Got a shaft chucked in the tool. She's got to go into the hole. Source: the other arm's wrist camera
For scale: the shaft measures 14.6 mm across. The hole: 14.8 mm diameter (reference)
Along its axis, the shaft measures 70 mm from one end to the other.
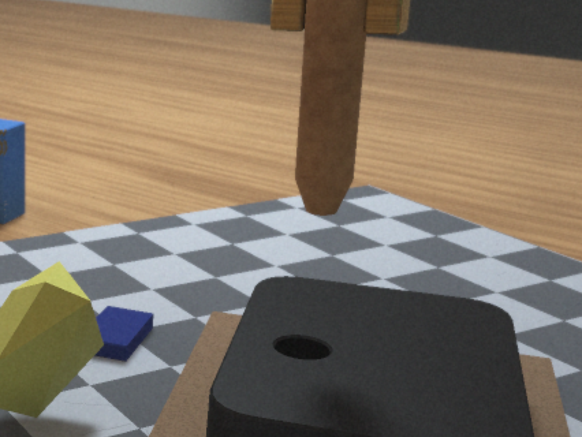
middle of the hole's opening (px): (302, 346)
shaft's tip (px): (321, 211)
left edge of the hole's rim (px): (275, 343)
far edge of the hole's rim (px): (303, 336)
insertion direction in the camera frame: [-0.01, 0.92, 0.40]
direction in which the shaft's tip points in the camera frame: [0.03, 0.93, 0.38]
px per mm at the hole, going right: 3.8
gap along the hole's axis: 38.8 mm
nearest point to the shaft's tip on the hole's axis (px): (318, 211)
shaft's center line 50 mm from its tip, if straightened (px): (345, 11)
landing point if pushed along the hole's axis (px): (304, 346)

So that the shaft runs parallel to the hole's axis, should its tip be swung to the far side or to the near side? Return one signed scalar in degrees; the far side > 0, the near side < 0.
0.9

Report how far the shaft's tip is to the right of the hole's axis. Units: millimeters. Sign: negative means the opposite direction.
0.6
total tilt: 2.5°
